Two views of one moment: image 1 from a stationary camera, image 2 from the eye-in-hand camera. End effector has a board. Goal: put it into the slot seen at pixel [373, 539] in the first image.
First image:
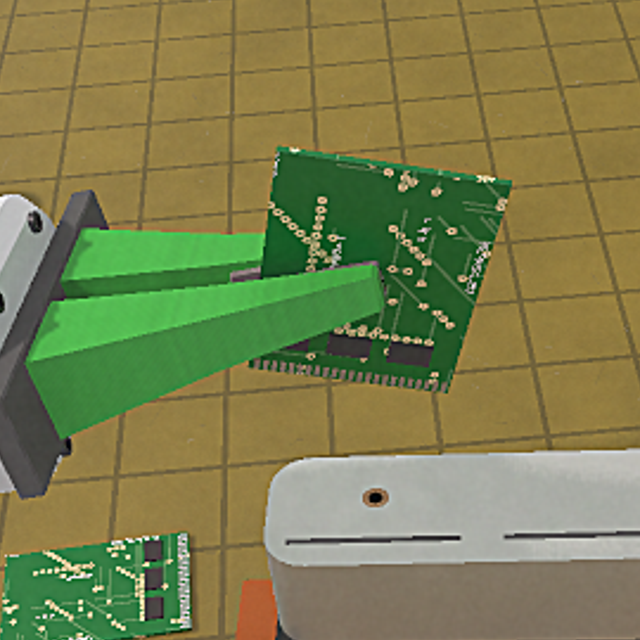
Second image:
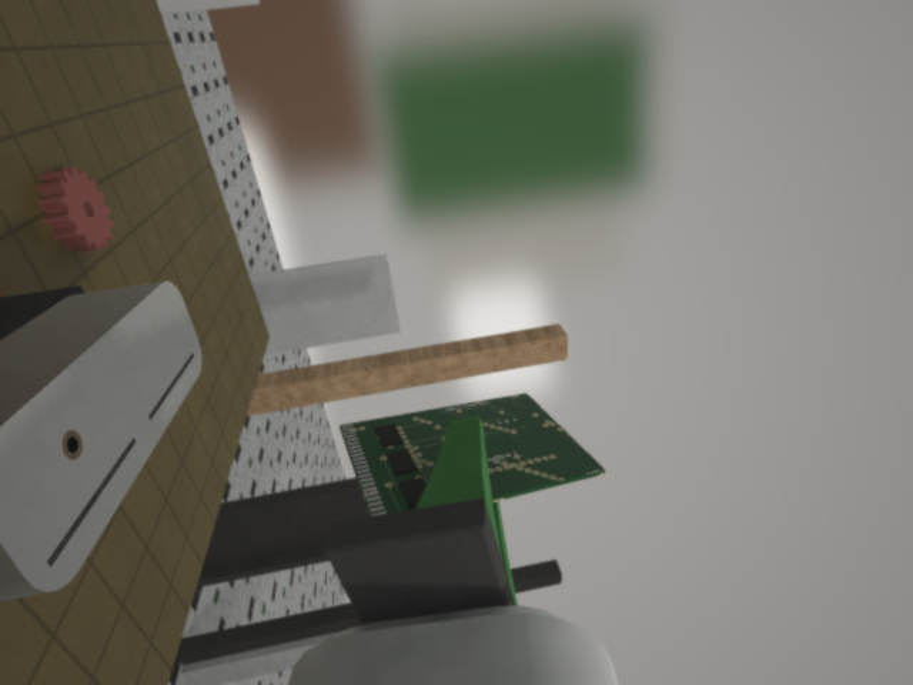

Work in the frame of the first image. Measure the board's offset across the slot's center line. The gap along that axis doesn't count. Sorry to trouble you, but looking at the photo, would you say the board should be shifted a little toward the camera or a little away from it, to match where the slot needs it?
away
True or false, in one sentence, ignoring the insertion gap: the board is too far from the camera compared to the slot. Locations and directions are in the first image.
False, it is not too far from the camera.
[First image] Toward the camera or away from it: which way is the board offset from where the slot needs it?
Toward
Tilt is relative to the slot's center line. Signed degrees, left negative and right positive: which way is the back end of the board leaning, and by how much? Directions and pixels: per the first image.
+11.9°
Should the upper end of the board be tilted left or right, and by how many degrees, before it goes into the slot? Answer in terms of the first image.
Left, 11.9 degrees
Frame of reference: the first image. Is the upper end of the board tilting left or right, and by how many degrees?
Right, 11.9 degrees
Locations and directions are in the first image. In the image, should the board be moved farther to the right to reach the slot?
Yes
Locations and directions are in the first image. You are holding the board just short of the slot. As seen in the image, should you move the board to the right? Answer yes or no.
Yes
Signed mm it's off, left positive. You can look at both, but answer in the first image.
1.6 mm
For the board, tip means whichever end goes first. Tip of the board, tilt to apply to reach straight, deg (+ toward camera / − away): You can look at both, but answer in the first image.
10.8°
